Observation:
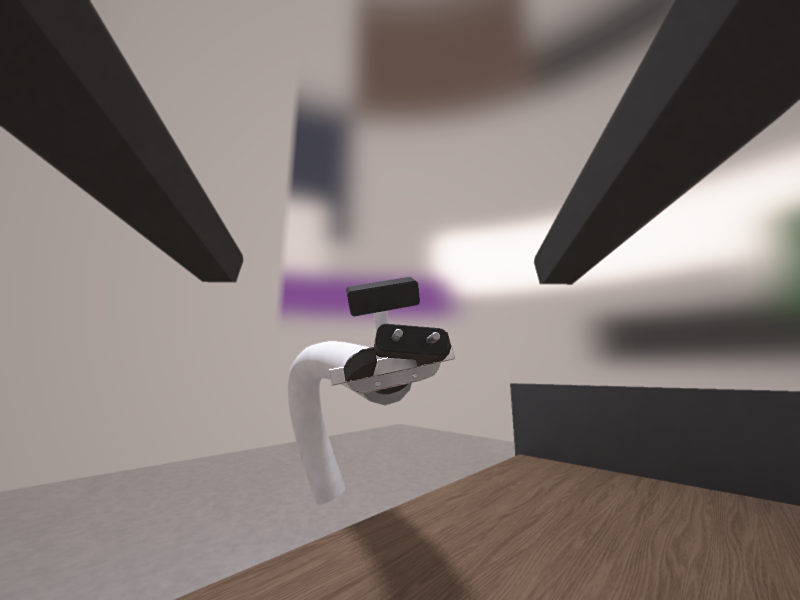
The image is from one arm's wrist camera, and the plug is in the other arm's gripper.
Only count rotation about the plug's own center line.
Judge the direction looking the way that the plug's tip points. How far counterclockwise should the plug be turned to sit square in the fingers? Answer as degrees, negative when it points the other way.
-16
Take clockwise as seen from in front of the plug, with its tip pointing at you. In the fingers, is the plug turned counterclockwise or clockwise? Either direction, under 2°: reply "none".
Clockwise
